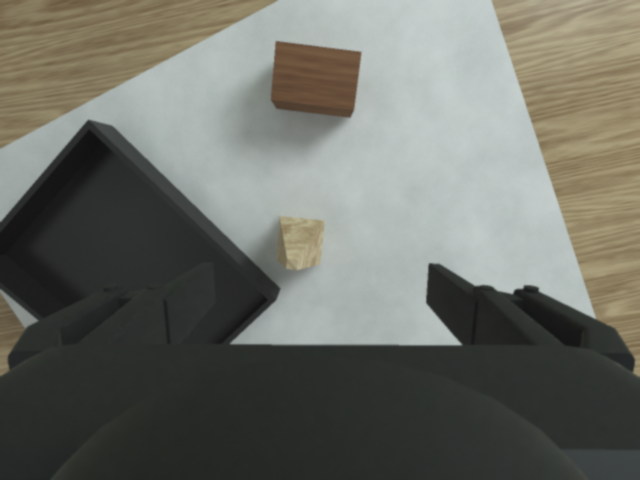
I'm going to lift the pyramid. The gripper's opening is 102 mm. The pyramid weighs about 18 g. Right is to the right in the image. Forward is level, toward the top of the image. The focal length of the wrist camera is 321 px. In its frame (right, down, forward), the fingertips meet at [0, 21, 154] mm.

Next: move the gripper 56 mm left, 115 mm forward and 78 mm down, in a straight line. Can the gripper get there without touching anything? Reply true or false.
false

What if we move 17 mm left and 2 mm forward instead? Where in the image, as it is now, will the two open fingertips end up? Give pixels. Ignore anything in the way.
[178, 279] and [391, 280]

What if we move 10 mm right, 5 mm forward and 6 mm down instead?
[237, 269] and [443, 270]

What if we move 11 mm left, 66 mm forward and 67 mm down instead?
[225, 152] and [383, 152]

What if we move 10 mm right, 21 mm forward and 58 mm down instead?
[257, 223] and [415, 223]

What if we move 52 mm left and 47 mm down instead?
[156, 258] and [319, 259]

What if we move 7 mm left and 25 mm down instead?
[217, 268] and [400, 269]

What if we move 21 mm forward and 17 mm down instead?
[222, 234] and [419, 235]

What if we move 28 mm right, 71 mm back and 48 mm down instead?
[287, 361] and [439, 362]
